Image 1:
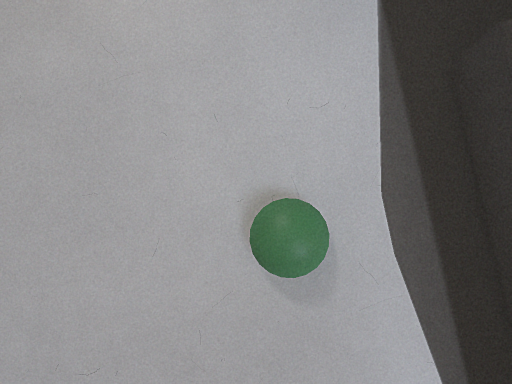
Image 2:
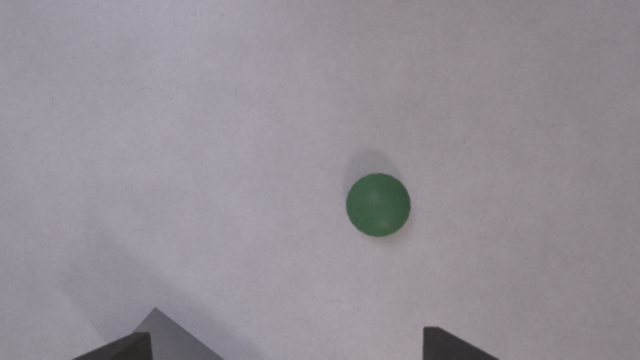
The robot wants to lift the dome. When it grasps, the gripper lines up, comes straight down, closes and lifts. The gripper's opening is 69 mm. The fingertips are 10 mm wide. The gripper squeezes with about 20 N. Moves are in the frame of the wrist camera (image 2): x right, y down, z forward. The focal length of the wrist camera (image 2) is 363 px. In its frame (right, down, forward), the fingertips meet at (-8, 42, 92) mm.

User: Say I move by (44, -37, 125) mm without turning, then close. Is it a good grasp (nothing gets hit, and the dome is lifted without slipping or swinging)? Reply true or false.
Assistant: false

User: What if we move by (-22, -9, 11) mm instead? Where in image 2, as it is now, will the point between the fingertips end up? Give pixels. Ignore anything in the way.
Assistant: (212, 296)

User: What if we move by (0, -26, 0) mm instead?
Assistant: (286, 245)

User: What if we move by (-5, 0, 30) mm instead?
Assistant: (279, 305)
